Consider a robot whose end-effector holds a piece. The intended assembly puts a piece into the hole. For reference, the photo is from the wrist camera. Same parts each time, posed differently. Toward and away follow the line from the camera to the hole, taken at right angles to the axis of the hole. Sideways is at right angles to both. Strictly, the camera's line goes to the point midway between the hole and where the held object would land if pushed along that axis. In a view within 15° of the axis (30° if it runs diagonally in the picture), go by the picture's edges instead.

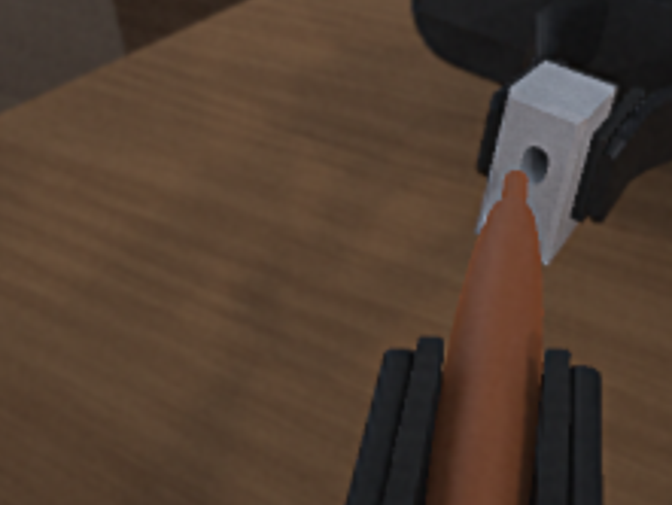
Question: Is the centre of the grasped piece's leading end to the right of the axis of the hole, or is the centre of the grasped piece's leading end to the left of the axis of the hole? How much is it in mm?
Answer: 0 mm

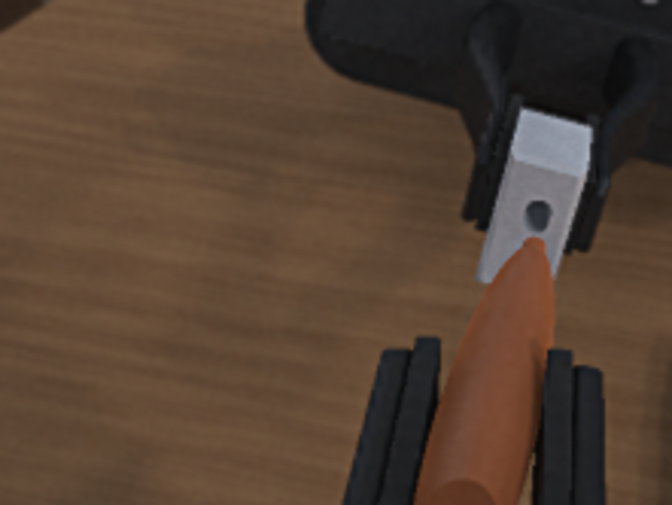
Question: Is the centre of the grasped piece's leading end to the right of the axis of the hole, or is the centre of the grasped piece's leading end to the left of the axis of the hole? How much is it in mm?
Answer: 0 mm
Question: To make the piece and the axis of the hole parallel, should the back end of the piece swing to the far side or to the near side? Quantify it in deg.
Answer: 14 degrees to the far side

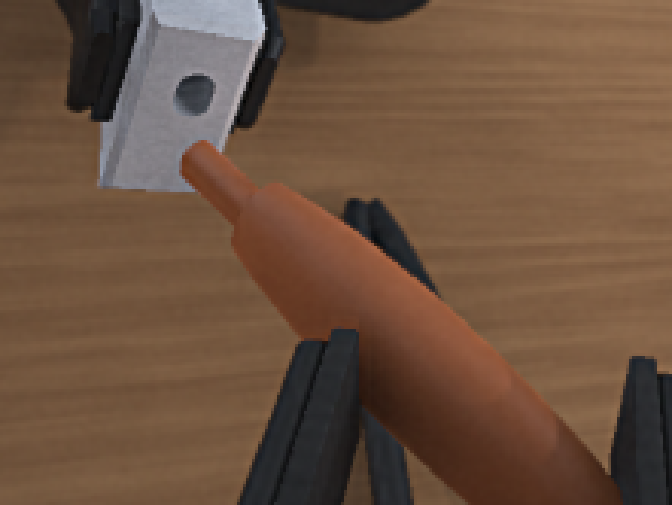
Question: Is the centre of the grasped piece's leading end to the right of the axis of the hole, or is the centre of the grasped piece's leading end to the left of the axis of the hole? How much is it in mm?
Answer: 1 mm left
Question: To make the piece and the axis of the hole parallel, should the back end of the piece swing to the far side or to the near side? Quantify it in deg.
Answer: 14 degrees to the near side

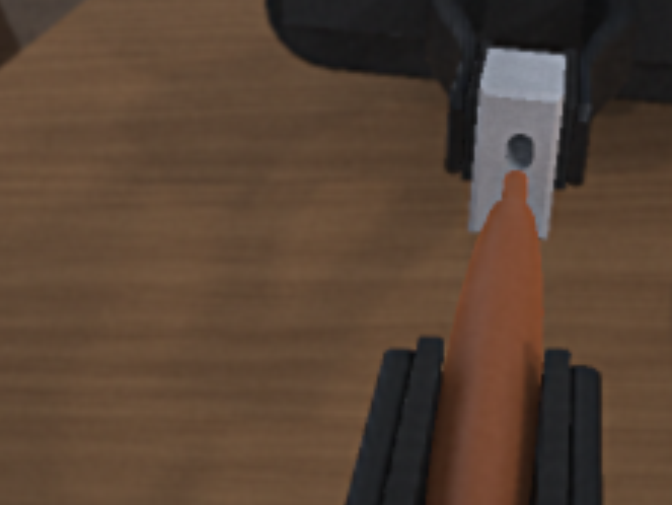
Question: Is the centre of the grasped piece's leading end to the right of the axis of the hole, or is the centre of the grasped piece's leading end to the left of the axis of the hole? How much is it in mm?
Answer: 0 mm
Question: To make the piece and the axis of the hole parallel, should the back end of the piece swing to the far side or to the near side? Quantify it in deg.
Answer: 0 degrees

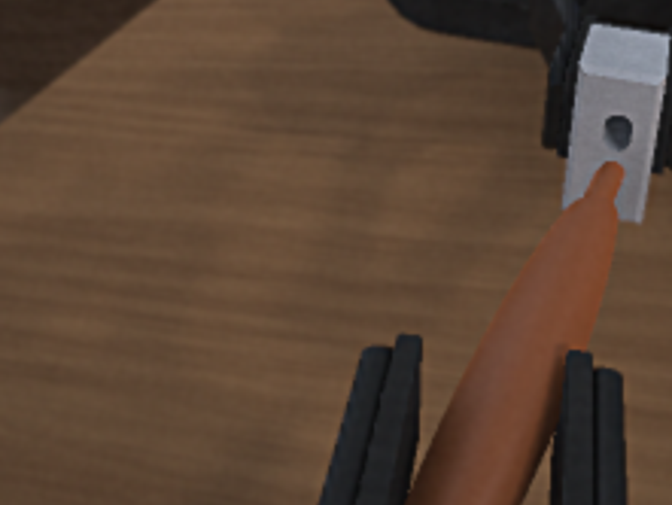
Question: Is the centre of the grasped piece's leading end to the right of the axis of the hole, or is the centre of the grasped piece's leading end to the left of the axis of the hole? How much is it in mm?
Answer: 0 mm
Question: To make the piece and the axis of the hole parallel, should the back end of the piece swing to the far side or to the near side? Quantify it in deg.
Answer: 4 degrees to the near side

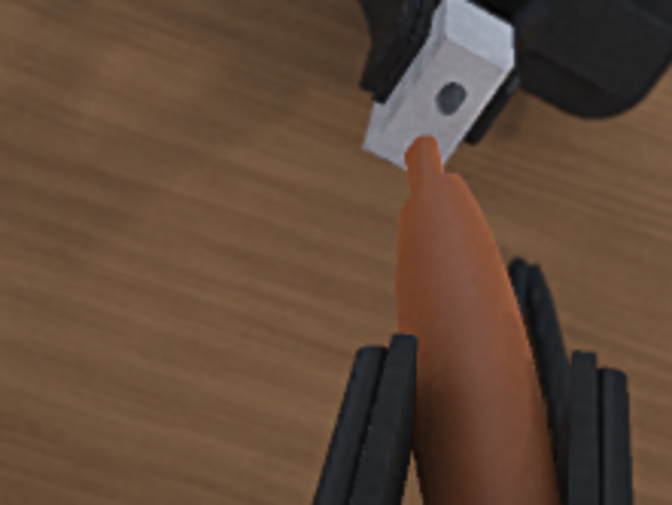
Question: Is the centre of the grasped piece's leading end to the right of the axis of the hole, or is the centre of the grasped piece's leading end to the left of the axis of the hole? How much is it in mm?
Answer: 4 mm left
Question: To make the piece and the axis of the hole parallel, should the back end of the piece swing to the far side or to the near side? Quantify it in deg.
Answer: 5 degrees to the near side

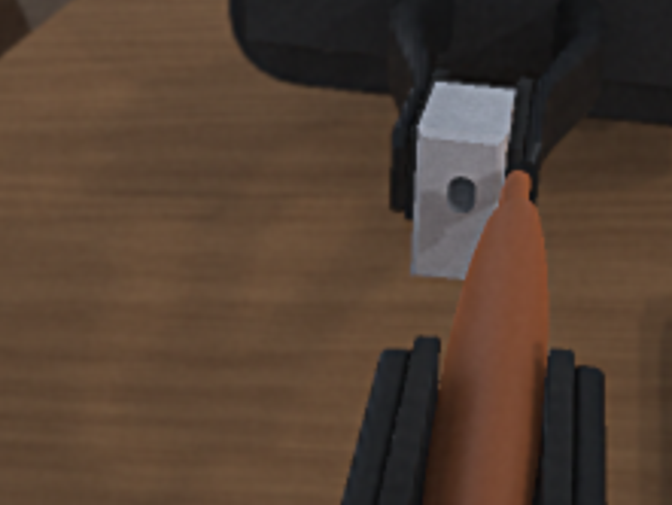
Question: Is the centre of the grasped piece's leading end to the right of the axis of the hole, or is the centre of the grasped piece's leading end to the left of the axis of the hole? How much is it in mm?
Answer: 8 mm right
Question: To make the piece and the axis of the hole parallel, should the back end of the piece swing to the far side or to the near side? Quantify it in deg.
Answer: 1 degree to the far side

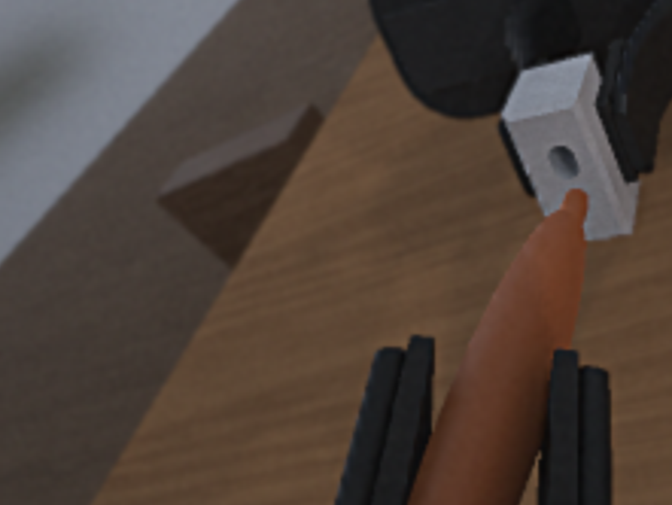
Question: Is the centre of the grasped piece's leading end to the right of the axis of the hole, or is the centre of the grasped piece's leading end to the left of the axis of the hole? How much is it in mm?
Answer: 4 mm right
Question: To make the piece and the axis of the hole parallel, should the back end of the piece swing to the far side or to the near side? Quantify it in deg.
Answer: 7 degrees to the far side
